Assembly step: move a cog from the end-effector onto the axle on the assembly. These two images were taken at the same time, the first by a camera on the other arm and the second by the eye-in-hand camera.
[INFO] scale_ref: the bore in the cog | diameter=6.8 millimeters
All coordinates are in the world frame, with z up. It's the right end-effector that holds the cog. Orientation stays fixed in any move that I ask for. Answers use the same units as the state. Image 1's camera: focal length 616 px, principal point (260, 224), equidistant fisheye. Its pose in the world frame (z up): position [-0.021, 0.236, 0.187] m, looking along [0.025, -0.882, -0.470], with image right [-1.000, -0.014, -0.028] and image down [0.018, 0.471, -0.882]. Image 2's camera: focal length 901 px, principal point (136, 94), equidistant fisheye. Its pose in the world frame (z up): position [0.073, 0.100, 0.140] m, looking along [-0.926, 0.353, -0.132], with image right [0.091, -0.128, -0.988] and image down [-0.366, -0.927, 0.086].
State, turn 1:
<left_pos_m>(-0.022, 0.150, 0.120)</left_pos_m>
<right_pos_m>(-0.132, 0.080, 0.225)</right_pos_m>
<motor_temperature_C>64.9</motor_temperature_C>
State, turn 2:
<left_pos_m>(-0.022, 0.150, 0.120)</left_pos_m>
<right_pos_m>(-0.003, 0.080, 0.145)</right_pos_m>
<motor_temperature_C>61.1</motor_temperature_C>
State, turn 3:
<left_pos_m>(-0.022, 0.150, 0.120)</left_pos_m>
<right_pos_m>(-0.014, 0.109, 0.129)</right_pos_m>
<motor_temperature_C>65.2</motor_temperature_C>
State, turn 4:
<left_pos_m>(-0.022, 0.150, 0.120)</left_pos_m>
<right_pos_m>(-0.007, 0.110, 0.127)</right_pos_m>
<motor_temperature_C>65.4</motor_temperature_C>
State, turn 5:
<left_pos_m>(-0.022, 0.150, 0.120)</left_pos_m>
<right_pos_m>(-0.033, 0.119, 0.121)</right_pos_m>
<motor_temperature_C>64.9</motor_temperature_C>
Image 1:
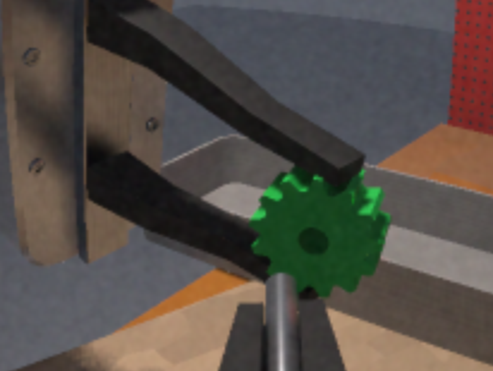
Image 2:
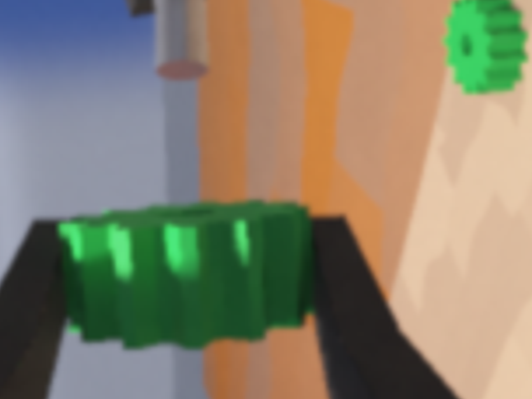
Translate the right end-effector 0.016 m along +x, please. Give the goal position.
(-0.017, 0.119, 0.121)
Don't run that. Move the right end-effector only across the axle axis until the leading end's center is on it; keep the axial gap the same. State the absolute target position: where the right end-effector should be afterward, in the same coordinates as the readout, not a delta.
(-0.026, 0.119, 0.122)
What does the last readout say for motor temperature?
64.9 C
